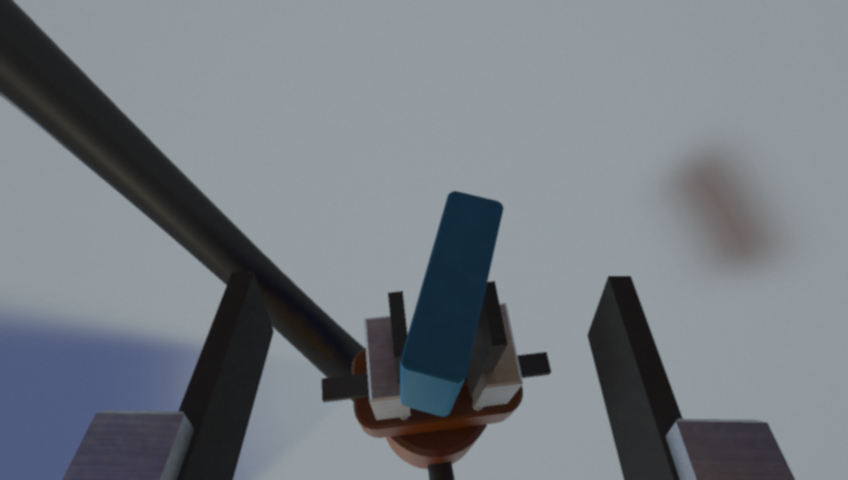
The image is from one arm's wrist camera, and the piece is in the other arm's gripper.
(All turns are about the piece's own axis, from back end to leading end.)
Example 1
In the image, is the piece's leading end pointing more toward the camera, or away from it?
Toward
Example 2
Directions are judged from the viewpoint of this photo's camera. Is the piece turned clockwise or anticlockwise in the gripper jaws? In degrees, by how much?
22° clockwise
